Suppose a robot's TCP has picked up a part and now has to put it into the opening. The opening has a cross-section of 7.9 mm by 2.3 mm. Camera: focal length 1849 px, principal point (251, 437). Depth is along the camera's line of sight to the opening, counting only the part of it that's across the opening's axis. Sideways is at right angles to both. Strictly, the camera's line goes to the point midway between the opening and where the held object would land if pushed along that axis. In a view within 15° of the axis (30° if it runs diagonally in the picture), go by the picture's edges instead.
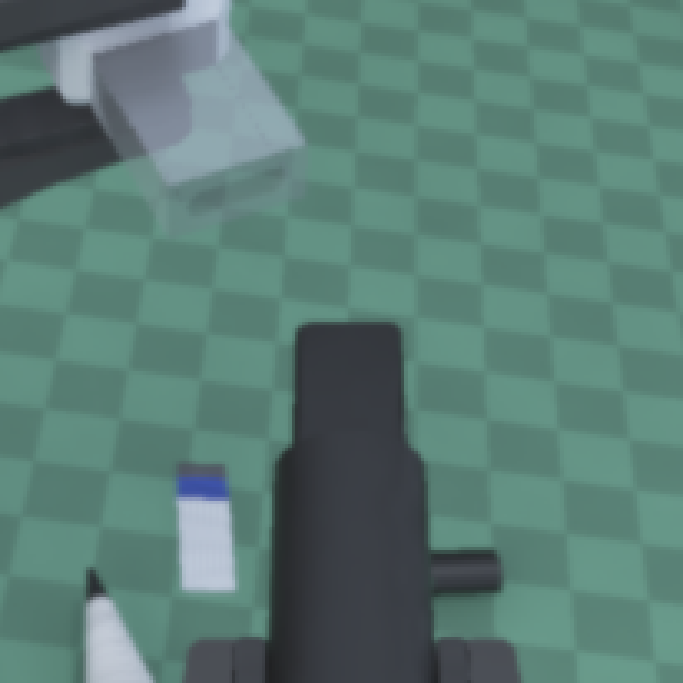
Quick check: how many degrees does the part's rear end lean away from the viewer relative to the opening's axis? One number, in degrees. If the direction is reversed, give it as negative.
-22
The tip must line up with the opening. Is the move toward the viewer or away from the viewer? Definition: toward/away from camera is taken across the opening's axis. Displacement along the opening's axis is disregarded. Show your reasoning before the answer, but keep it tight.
Tip at (348, 332), opening at (238, 191)
Gap along the axis ≈ 12.5 mm
Pushed straight in, it lands at (272, 213)
Its miss has a component of 36.5 px away from the viewer
Scale that way ≈ 8.51 px/mm
Offset = 36.5 / 8.51 = 4.3 mm
Final answer: toward
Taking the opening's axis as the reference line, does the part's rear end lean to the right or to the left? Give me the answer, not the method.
left
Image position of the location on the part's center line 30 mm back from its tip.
(350, 659)
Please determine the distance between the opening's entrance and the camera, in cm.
13.4 cm
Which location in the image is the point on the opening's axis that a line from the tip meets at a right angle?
(314, 313)
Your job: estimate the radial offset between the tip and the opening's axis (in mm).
4.5 mm
